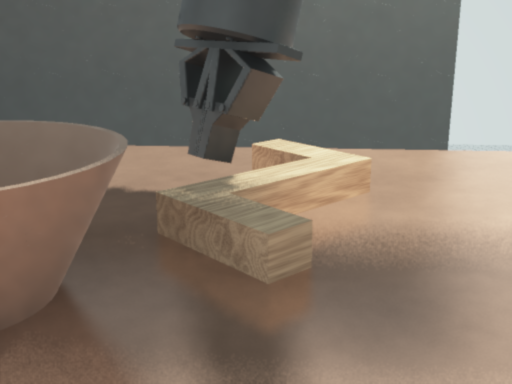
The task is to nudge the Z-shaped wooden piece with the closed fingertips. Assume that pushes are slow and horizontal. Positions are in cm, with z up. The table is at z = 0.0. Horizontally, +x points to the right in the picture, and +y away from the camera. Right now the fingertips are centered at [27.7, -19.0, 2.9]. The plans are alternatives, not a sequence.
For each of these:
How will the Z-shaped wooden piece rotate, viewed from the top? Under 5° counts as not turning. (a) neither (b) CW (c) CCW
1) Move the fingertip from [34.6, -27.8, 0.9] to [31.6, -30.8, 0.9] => b
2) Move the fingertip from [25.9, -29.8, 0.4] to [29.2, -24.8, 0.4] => a
